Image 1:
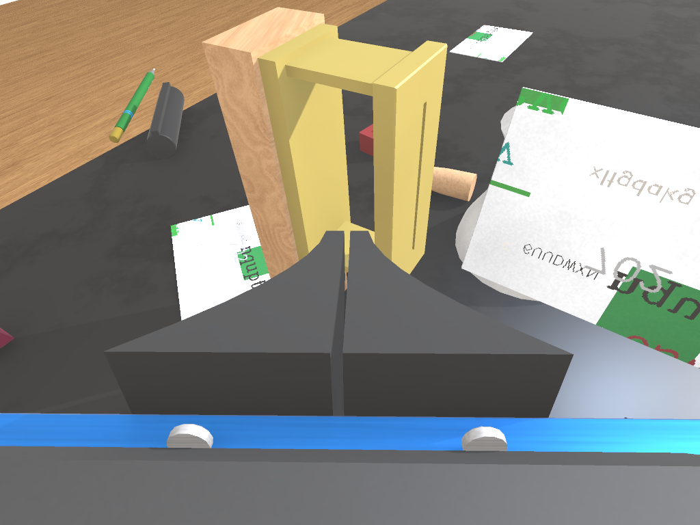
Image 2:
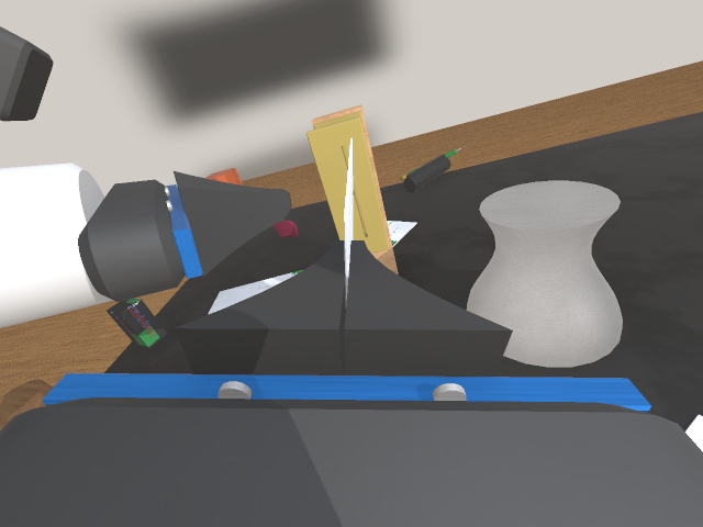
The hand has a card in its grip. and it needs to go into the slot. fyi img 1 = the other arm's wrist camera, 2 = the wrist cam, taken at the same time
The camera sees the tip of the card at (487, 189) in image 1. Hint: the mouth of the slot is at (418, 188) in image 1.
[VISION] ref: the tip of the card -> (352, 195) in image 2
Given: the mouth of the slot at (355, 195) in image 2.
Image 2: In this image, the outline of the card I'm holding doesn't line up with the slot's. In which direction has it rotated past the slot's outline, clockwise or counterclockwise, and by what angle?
Clockwise, 14°.
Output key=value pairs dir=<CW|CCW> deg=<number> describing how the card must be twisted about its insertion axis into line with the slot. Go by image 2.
dir=CCW deg=14
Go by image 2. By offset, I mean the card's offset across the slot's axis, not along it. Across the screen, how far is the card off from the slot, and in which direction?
2.0 mm to the left
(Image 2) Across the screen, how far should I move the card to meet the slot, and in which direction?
2.0 mm to the right
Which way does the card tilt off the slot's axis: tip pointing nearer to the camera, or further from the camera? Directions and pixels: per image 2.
Nearer
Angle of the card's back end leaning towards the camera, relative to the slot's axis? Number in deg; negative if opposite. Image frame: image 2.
-2
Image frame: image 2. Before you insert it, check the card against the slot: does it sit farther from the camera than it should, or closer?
Closer
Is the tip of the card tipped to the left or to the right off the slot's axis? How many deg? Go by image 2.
0°
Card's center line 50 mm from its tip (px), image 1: (695, 259)
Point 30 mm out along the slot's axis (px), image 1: (515, 219)
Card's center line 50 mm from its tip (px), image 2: (350, 245)
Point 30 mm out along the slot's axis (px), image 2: (355, 215)
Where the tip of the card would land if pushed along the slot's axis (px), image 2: (352, 183)
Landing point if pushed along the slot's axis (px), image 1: (419, 169)
